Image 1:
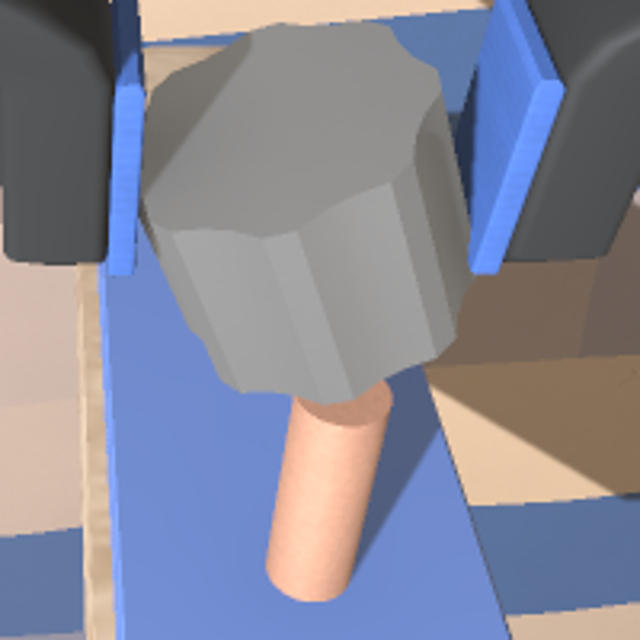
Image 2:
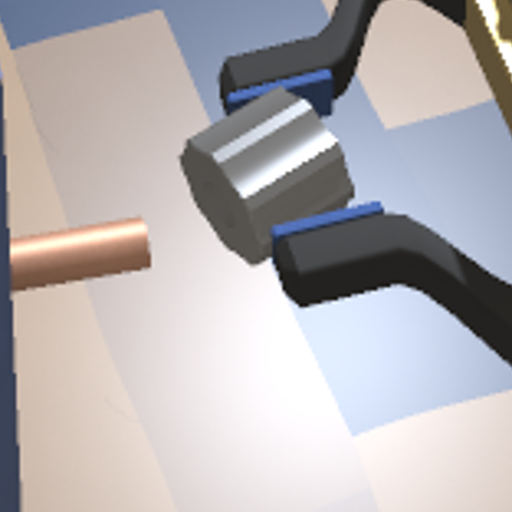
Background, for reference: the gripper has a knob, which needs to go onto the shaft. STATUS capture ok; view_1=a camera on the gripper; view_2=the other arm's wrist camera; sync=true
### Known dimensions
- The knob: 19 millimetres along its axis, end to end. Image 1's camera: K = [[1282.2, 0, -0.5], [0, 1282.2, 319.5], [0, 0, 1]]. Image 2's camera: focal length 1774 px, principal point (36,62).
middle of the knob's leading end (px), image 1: (328,292)
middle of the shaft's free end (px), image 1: (343,393)
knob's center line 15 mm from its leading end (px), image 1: (283,158)
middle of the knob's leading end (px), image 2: (219,204)
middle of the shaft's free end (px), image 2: (144,242)
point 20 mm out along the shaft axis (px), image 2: (264,221)
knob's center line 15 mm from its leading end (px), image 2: (293,159)
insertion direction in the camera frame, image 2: [-0.98, 0.16, -0.11]
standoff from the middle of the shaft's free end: 1.32 cm
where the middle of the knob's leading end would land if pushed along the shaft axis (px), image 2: (140,218)
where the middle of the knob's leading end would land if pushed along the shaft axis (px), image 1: (307,409)
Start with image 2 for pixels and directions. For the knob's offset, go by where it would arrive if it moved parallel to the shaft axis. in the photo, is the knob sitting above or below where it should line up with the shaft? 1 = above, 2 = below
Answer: 1
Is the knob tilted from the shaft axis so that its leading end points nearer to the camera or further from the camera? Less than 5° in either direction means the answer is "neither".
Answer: nearer
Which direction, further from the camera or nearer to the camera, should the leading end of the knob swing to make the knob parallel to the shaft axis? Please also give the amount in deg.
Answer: further, 7°
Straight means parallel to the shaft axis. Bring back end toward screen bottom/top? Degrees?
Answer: Toward screen bottom, 21°
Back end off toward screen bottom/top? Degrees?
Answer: Toward screen top, 21°
